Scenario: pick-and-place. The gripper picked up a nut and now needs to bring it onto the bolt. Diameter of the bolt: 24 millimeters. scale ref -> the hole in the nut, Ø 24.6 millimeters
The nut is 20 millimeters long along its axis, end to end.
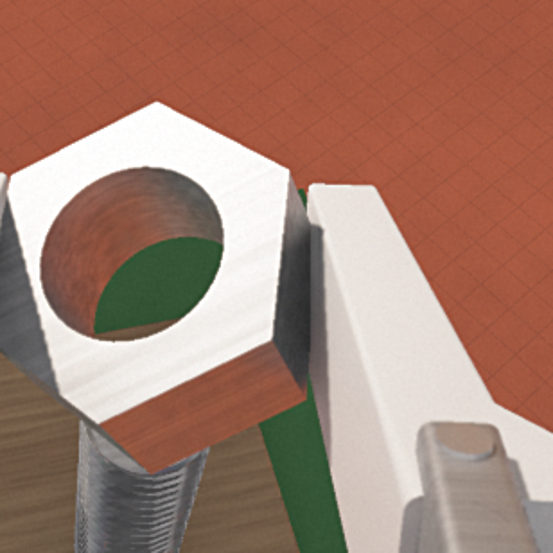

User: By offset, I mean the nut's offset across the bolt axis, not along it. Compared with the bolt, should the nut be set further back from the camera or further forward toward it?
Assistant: Further back
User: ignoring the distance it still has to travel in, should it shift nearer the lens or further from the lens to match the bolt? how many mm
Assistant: further from the lens, 5.3 mm
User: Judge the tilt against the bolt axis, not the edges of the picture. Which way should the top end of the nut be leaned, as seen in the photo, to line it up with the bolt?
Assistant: Right
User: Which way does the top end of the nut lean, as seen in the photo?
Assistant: Left
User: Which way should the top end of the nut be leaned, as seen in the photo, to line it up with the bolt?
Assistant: Right
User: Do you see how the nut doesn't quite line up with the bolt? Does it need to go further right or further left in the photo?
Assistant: It needs to go further left.
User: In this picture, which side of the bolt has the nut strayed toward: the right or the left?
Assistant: It has strayed toward the right.
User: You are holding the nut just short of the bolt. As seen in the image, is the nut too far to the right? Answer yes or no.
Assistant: Yes
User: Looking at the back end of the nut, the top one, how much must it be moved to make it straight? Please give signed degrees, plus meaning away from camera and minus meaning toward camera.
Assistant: +7°
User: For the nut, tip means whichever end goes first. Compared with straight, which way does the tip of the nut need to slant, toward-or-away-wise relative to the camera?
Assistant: Toward the camera
